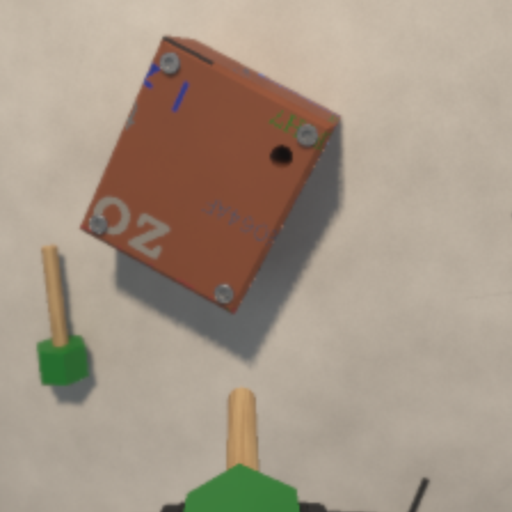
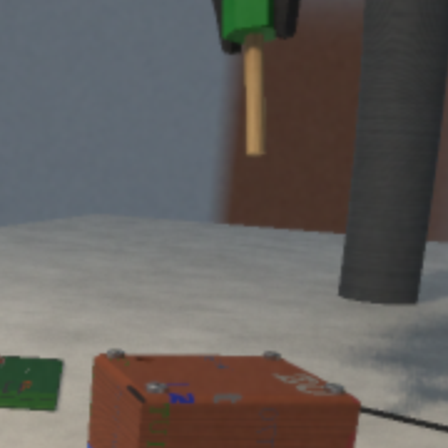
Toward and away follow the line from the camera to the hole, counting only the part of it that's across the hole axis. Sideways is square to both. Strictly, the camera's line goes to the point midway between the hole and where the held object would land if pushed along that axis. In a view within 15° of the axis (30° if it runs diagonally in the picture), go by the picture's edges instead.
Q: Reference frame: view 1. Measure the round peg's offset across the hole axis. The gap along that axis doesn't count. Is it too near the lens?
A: No

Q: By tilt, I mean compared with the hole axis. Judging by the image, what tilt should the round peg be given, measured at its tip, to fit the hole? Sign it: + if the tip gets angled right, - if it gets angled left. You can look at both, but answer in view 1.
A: 11°

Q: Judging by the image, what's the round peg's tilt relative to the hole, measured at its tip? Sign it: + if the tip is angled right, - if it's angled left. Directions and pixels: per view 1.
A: -11°
